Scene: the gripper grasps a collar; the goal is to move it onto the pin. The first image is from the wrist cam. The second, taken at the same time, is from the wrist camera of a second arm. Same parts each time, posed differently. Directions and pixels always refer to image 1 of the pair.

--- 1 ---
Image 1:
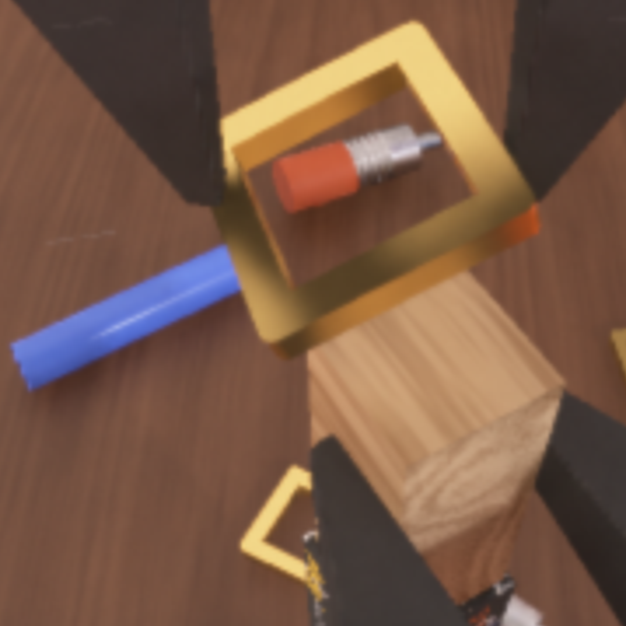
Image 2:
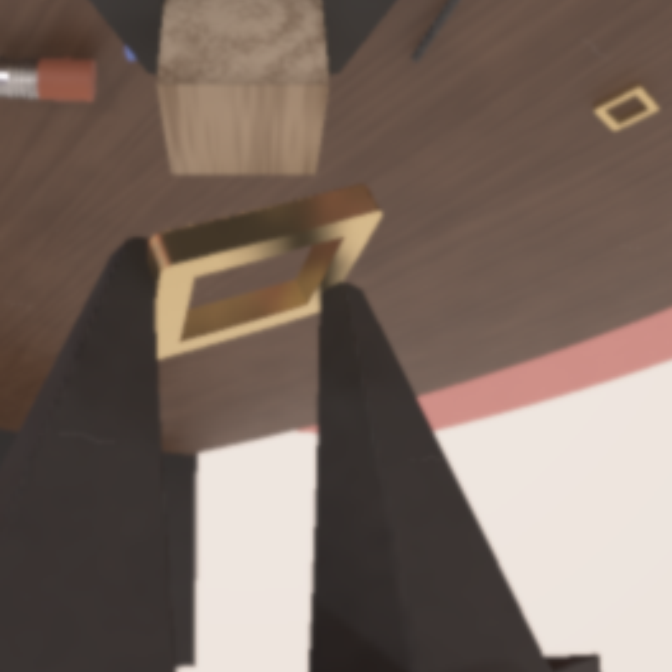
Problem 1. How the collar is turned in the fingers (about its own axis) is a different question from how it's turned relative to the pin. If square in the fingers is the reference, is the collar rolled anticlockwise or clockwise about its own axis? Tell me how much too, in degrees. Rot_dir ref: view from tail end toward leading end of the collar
22.2° anticlockwise

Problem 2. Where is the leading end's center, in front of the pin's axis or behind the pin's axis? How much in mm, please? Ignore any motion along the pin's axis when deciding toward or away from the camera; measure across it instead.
12.5 mm behind

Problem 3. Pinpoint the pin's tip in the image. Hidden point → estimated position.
(435, 355)

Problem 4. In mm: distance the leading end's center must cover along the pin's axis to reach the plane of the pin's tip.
11.2 mm

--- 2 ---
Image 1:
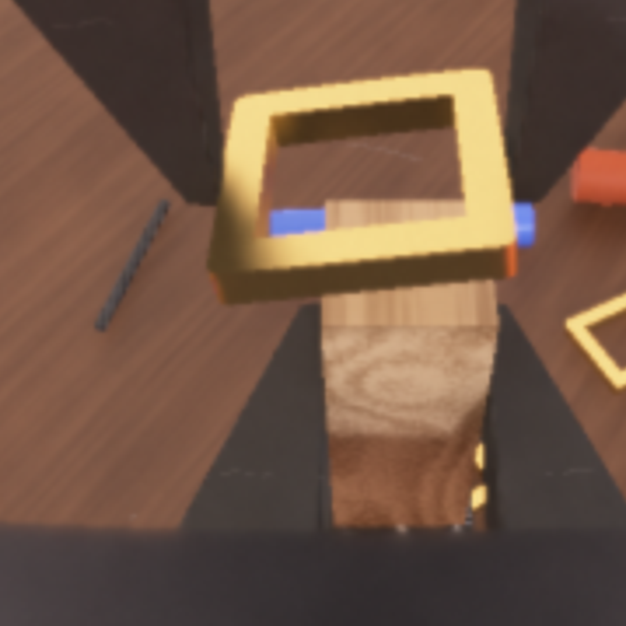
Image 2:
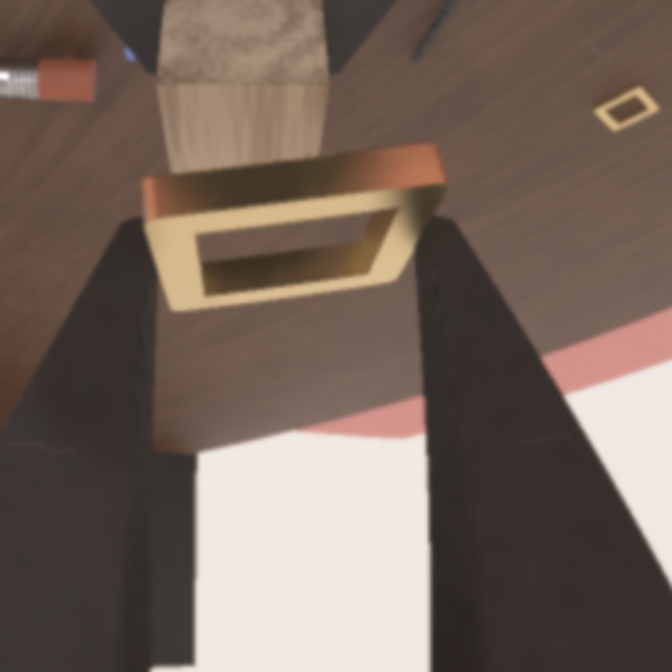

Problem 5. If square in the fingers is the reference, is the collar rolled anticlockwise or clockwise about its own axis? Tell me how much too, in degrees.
0.3° clockwise

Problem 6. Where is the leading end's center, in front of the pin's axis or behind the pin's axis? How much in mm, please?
3.6 mm in front

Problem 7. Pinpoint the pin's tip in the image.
(407, 259)

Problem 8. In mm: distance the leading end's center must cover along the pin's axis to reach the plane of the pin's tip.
14.1 mm

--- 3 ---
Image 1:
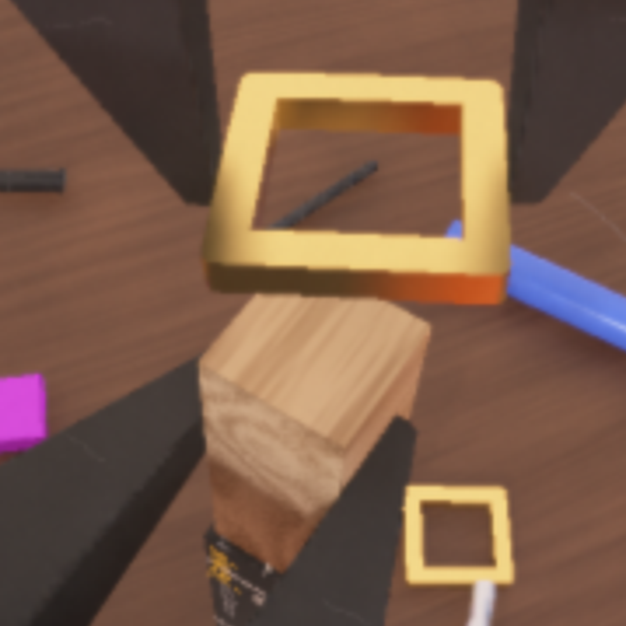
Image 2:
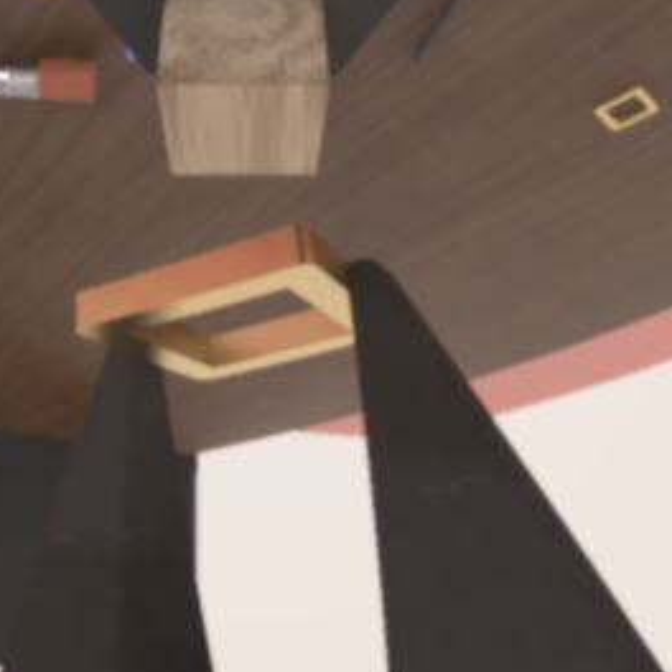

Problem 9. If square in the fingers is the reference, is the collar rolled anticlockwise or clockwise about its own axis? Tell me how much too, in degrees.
3.5° clockwise

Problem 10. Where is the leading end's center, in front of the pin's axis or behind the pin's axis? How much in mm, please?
6.3 mm behind

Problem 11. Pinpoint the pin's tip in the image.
(317, 343)

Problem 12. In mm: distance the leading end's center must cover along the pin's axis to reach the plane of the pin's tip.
19.5 mm

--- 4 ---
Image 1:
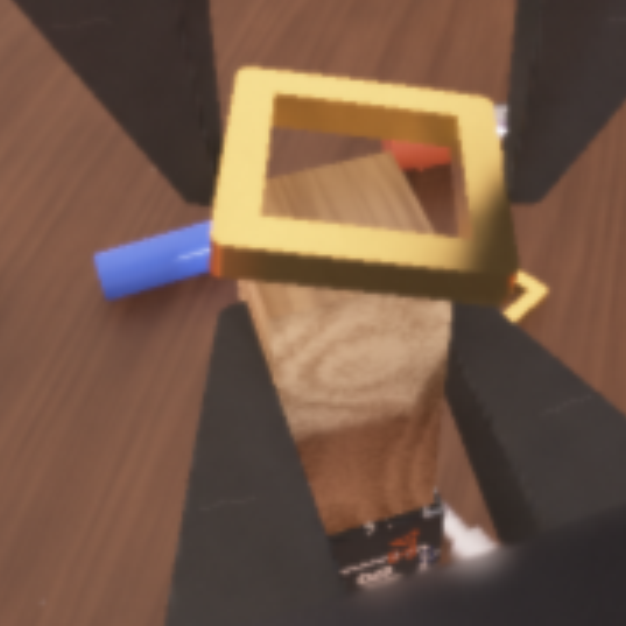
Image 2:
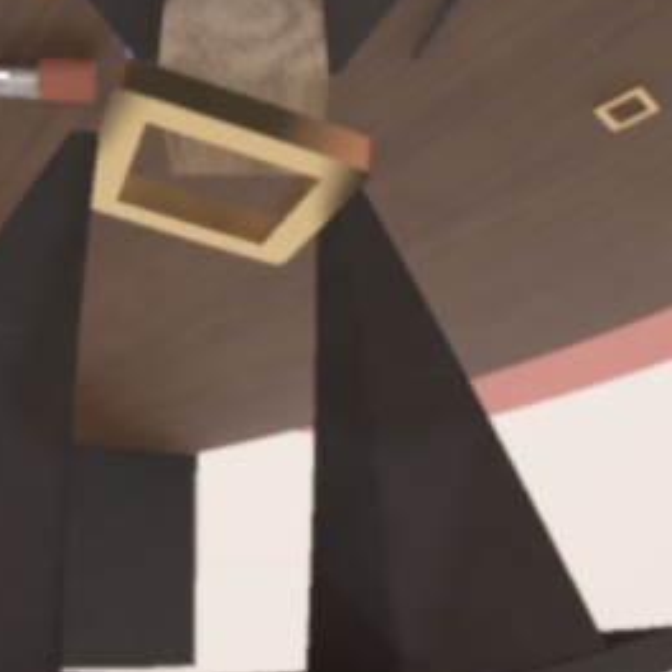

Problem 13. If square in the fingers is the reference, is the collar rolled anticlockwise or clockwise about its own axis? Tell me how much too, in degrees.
0.2° anticlockwise

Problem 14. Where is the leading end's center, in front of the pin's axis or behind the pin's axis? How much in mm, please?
1.2 mm behind

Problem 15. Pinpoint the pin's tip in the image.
(334, 227)

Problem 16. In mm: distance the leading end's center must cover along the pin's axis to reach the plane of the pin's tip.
3.7 mm

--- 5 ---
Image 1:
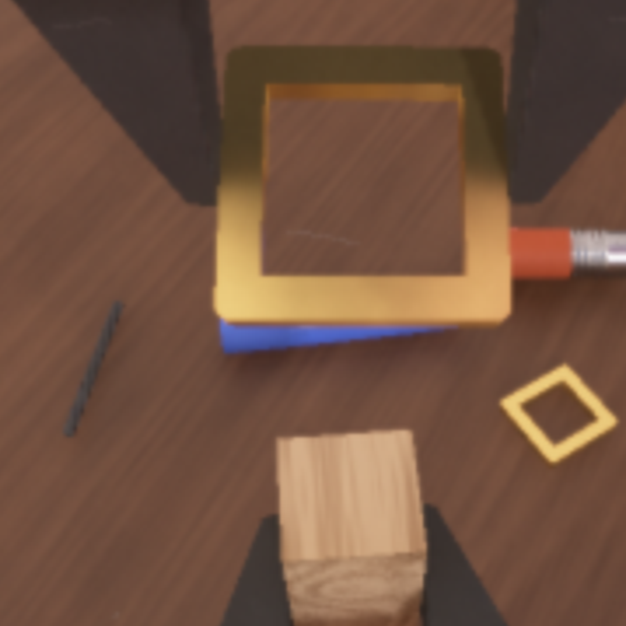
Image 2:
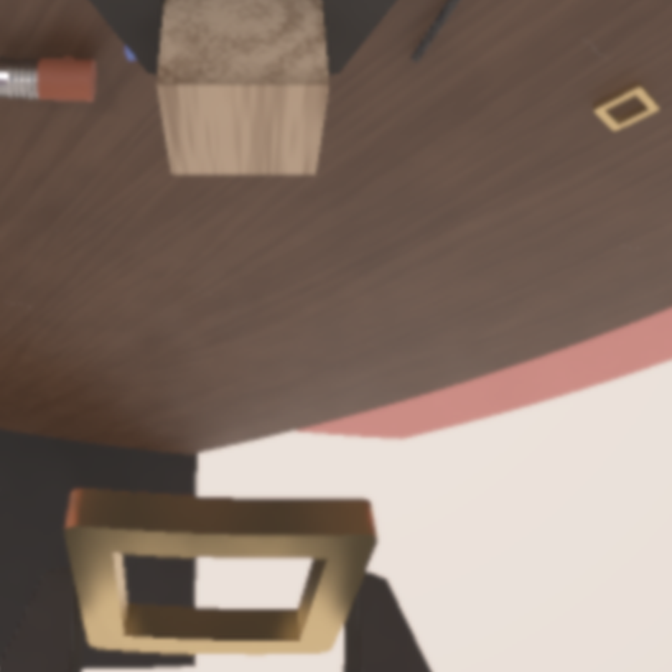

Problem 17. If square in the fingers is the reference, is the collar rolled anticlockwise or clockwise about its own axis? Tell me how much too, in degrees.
0.2° clockwise

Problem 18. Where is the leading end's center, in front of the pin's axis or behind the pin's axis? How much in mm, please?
8.0 mm behind

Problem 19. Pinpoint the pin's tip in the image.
(349, 493)

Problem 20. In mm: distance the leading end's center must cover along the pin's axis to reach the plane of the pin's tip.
52.1 mm
